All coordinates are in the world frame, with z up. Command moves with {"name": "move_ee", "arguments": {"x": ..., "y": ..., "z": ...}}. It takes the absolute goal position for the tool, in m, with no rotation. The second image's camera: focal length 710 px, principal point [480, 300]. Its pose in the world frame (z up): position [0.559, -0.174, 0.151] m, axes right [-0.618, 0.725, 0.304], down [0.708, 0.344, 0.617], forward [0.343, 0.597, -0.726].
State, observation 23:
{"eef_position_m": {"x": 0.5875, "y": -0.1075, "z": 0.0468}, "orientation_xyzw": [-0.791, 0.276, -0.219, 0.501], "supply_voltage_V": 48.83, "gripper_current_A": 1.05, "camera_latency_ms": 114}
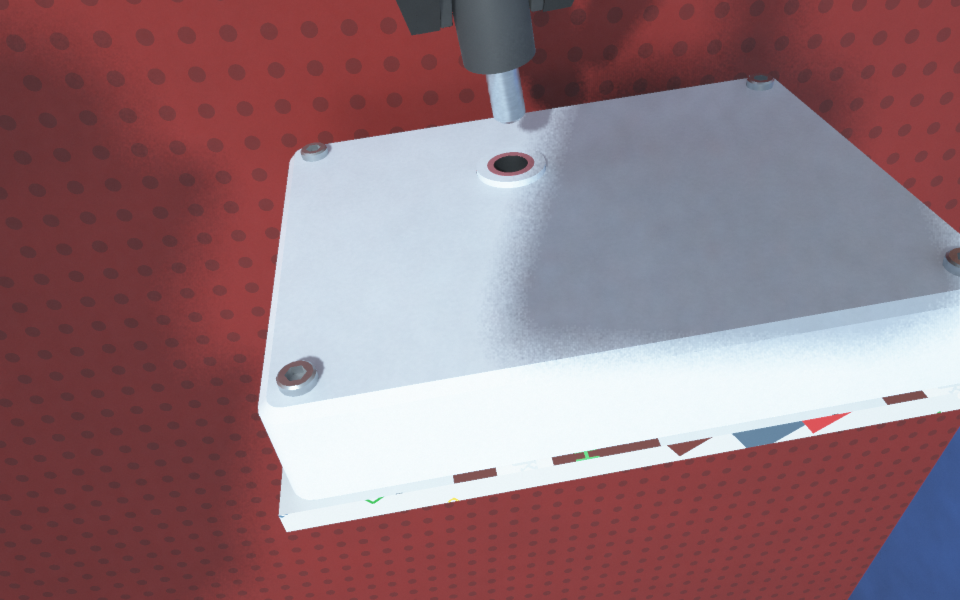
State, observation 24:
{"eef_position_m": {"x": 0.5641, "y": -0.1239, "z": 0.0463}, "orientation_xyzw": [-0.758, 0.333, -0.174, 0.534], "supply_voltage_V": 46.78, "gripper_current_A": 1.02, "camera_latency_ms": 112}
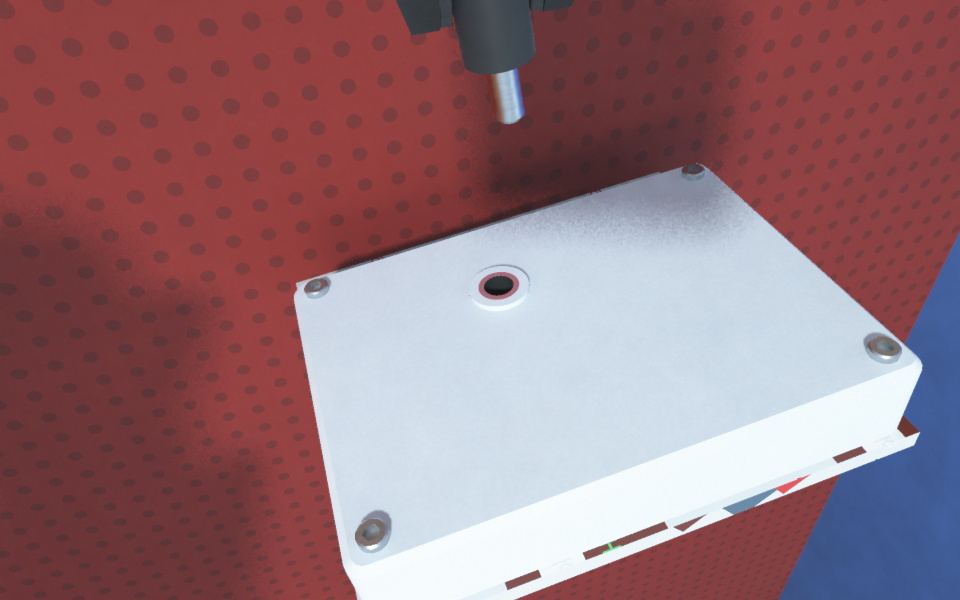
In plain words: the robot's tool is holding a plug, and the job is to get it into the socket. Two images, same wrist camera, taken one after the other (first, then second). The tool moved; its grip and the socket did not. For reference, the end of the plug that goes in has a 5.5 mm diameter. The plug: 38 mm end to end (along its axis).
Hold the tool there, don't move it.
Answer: {"name": "move_ee", "arguments": {"x": 0.5641, "y": -0.1239, "z": 0.0463}}
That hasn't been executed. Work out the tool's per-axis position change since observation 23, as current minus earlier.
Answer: {"x": -0.0234, "y": -0.0164, "z": -0.0005}
